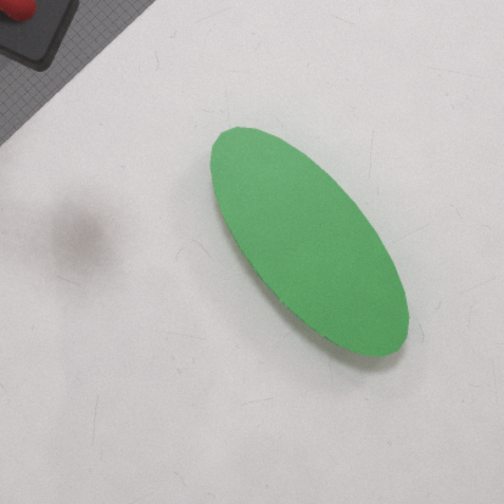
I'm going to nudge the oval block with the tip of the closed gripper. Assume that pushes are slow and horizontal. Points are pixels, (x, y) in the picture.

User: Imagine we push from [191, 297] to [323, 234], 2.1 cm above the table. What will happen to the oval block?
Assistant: It slides along with almost no turn.
